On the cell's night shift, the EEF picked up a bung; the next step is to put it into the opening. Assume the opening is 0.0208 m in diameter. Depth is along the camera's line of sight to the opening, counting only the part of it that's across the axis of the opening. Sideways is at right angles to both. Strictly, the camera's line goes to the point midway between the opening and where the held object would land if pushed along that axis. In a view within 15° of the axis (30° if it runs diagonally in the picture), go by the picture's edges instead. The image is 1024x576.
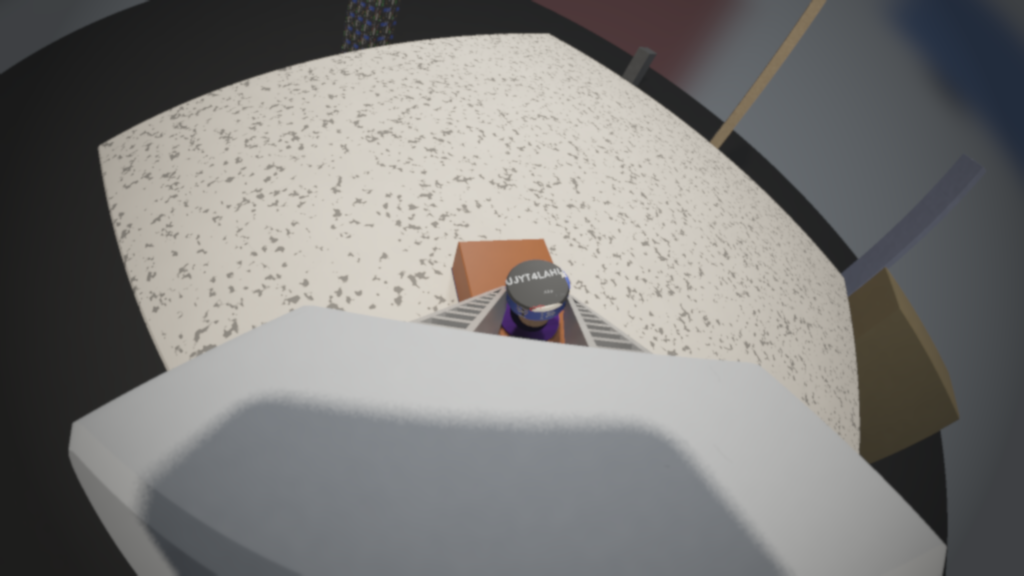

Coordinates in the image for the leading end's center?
x=534, y=312
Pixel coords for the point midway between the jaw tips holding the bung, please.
x=536, y=301
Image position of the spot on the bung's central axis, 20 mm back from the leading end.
x=537, y=288
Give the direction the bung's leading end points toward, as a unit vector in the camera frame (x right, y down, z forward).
[-0.02, 0.60, 0.80]
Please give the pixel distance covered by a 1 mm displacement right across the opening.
2.0
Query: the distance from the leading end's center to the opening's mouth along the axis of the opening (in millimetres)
9 mm
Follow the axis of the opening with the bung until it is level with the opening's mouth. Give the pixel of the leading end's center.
x=529, y=321
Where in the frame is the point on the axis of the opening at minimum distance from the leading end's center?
x=534, y=305
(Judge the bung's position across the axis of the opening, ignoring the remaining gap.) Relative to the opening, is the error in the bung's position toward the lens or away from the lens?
Toward the lens
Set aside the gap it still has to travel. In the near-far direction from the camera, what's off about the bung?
It's too near the camera.
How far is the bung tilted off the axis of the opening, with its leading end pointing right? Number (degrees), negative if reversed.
13
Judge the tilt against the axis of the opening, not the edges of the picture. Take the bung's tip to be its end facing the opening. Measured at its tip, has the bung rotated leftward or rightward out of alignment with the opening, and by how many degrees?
Rightward, 13°
